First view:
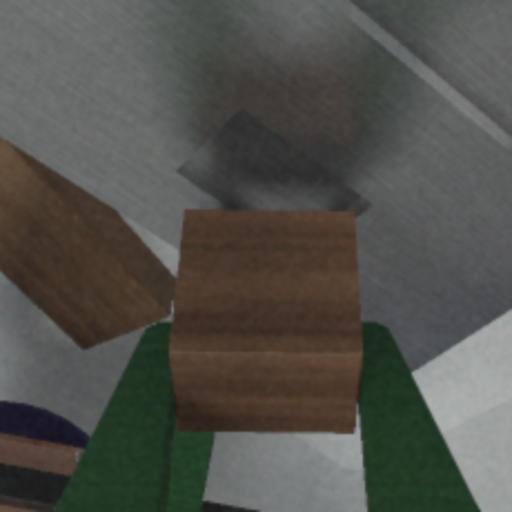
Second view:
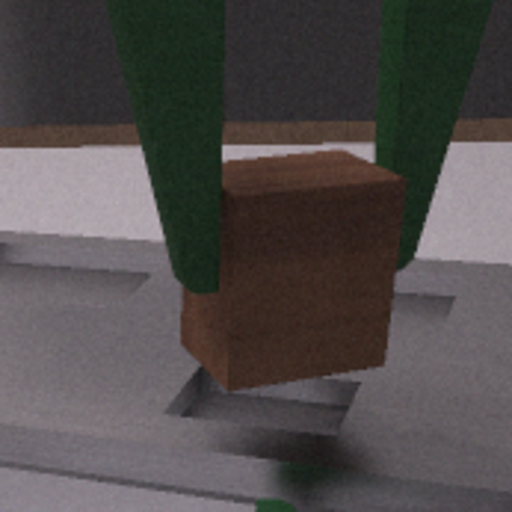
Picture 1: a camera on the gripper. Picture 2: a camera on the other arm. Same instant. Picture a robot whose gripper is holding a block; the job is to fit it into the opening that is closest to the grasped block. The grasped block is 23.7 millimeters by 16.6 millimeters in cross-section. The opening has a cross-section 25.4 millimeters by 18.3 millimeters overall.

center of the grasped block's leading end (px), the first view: (269, 251)
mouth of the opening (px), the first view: (268, 194)
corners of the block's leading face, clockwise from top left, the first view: (184, 208), (354, 209), (348, 291), (191, 289)
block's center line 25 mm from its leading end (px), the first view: (266, 388)
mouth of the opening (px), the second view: (263, 397)
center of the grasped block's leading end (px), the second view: (280, 356)
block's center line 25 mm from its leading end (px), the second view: (292, 180)
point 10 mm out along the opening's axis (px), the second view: (264, 334)
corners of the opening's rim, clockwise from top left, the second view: (200, 364), (361, 382), (335, 435), (161, 414)
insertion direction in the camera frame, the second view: [0.06, 0.88, 0.48]
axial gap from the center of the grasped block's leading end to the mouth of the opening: 8 mm
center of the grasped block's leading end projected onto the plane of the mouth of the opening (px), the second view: (279, 407)
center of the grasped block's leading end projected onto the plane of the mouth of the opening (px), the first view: (272, 215)

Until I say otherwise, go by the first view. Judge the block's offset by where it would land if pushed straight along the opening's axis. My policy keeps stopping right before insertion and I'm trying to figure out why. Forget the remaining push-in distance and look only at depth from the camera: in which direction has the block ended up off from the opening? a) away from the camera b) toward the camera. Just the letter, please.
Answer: a

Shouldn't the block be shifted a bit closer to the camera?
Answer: Yes

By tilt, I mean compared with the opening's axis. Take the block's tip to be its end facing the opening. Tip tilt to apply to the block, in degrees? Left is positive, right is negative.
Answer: -2°

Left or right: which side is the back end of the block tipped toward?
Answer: Right

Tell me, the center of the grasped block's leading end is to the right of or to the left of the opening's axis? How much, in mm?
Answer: right, 1 mm

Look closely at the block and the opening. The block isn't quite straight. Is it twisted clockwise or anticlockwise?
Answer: anticlockwise

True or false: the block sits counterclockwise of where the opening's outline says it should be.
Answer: True.

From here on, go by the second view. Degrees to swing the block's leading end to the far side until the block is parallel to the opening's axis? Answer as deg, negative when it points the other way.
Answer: 0
